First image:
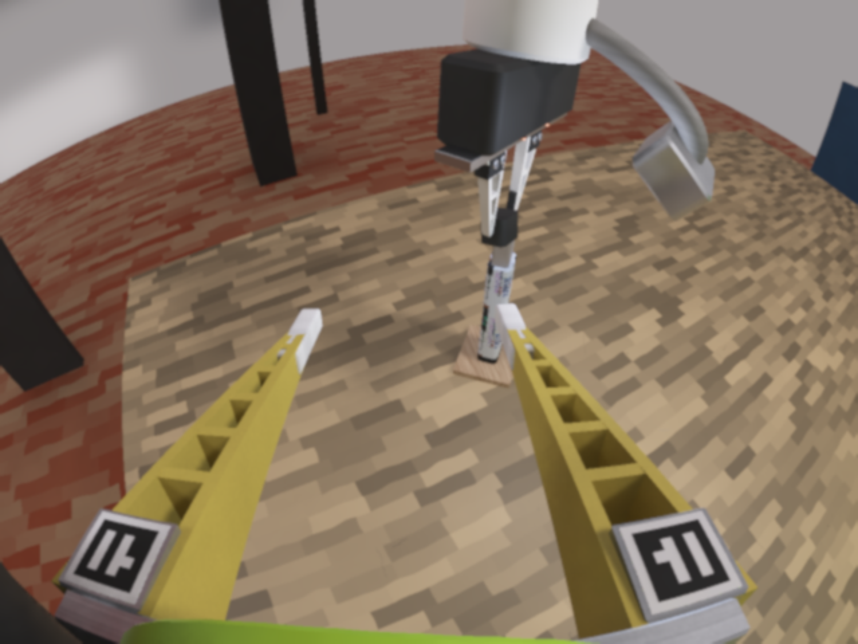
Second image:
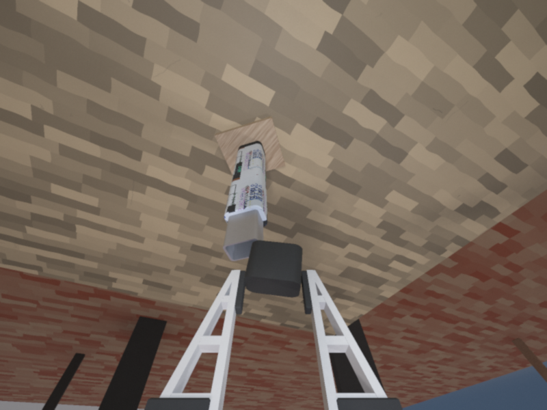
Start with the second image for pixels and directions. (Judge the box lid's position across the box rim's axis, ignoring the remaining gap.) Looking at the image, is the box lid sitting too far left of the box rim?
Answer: No
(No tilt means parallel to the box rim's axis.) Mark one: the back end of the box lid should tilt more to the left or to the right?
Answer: right
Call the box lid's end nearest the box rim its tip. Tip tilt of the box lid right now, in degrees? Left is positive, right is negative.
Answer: -10°
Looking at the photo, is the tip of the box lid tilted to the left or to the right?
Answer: To the right.
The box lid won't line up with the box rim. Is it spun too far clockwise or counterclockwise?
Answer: It's spun 16° too far clockwise.
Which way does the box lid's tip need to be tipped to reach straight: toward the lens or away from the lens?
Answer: Away from the lens, by 12°.
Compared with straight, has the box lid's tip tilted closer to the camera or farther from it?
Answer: Closer to the camera.
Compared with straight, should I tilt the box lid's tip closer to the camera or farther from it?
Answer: Farther from the camera.
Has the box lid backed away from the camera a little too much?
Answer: No
